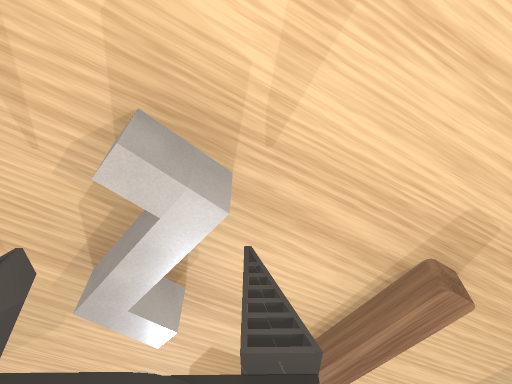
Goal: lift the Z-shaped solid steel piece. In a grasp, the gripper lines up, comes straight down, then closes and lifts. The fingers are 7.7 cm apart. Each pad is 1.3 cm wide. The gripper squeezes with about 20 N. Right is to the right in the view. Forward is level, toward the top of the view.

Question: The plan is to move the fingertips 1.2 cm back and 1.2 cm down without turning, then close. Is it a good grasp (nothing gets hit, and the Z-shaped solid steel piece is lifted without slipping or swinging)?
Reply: Yes

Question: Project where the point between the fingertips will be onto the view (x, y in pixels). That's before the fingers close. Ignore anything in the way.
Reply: (151, 259)

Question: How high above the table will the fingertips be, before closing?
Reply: 1.2 cm
